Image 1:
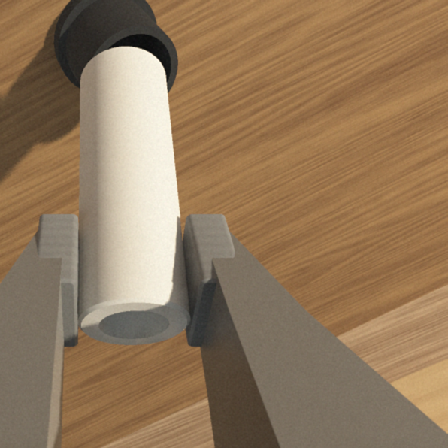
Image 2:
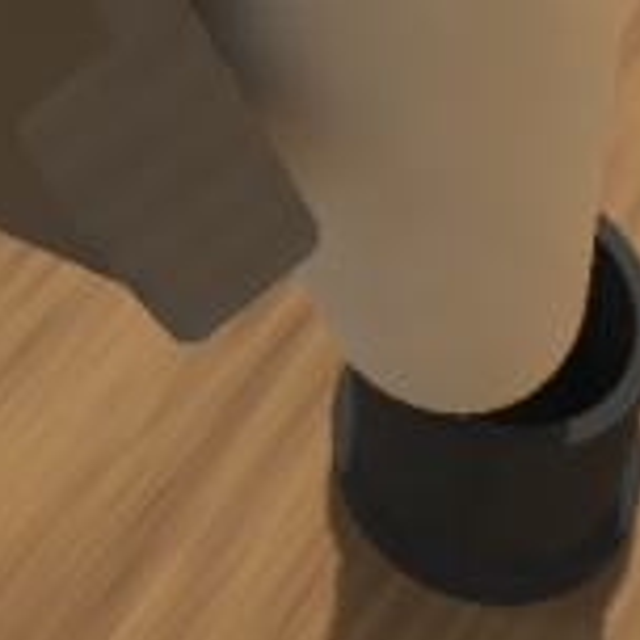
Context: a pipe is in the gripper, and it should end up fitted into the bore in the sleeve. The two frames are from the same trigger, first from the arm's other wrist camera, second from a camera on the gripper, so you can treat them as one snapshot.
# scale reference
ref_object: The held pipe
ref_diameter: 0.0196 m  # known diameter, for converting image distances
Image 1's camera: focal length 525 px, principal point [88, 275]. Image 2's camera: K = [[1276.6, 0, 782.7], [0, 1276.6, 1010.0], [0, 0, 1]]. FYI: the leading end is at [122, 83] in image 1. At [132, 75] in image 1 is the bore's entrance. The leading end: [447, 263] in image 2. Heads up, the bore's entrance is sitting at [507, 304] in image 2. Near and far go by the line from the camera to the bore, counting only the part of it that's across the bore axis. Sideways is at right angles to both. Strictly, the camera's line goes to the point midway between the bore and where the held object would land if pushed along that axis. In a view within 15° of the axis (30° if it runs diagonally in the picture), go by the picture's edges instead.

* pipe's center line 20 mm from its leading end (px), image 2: [424, 144]
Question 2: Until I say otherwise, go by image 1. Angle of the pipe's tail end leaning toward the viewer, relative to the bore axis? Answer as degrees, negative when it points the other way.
-1
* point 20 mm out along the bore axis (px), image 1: [165, 118]
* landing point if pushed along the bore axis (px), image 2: [445, 315]
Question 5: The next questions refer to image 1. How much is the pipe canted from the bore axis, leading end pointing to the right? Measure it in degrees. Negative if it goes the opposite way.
22
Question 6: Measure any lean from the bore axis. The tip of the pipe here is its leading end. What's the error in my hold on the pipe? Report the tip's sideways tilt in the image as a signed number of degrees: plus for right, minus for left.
22°
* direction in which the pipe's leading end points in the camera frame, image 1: [0.00, -0.88, 0.48]
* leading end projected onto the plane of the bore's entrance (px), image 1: [114, 72]
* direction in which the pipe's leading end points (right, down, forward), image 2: [-0.19, -0.23, 0.96]
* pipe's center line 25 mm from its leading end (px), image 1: [126, 167]
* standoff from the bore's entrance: 5.5 mm
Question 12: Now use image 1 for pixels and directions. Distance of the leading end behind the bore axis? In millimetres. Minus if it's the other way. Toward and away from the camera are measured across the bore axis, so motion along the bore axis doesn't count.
-4.0
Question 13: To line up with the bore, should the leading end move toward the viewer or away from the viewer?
away
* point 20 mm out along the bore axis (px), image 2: [530, 86]
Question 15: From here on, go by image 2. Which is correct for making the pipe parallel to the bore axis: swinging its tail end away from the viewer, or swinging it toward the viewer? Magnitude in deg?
22 deg away
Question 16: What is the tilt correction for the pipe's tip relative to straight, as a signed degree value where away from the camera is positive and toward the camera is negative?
-22°
